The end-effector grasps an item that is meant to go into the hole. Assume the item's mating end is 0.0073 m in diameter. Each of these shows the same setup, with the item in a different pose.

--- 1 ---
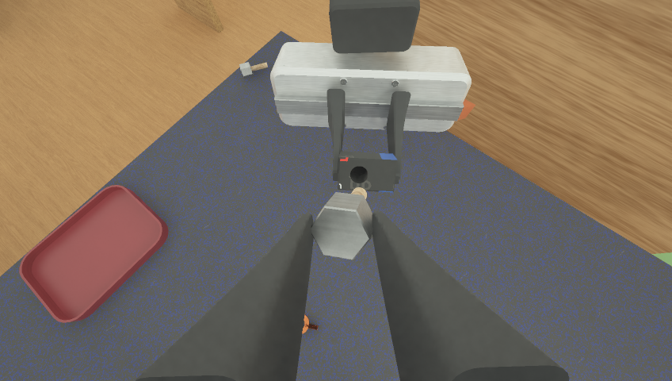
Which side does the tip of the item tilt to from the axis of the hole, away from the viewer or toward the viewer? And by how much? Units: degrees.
Away, 2°
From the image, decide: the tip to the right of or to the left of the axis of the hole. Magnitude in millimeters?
Left, 0.3 mm
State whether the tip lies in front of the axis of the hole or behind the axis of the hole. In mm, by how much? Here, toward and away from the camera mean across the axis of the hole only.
Behind, 4.8 mm
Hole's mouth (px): (359, 174)
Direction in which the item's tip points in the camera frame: [0.23, -0.31, 0.92]

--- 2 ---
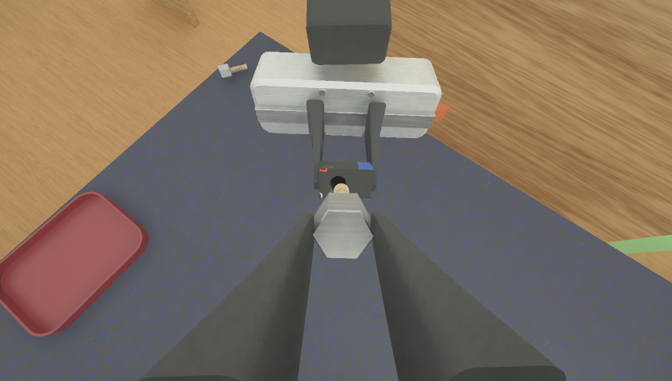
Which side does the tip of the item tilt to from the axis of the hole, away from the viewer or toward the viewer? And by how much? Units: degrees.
0°
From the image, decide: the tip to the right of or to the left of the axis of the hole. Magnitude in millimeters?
Right, 1.6 mm
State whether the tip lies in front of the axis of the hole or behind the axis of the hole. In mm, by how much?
In front, 4.4 mm
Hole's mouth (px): (338, 184)
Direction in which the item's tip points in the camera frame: [-0.01, -0.37, 0.93]

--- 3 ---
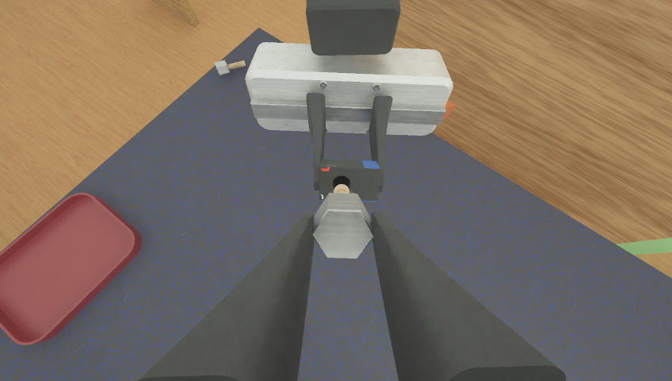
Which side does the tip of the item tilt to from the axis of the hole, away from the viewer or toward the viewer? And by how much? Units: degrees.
0°
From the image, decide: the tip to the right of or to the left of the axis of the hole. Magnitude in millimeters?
0.0 mm
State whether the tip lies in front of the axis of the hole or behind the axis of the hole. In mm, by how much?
0.0 mm
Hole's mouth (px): (341, 184)
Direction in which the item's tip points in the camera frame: [-0.01, -0.36, 0.93]

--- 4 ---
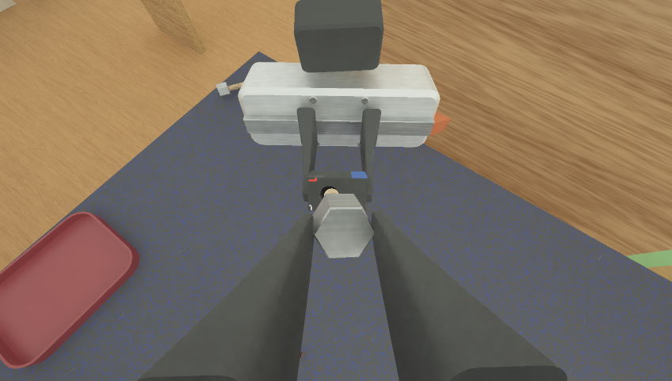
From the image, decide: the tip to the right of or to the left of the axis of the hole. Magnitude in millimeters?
Right, 1.1 mm
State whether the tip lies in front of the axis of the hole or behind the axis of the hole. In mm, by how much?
In front, 2.5 mm
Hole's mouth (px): (329, 194)
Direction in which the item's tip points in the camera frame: [-0.14, -0.29, 0.95]
